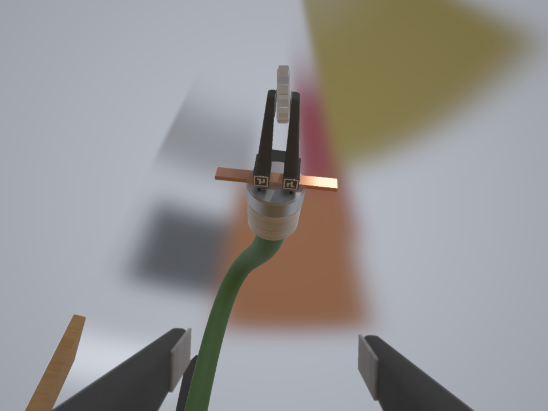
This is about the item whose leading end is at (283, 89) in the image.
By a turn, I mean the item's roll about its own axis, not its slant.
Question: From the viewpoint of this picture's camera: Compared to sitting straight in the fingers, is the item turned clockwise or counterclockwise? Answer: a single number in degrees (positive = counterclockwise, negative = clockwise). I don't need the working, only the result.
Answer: 6
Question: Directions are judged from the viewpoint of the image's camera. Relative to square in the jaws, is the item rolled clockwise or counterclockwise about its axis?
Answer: Counterclockwise
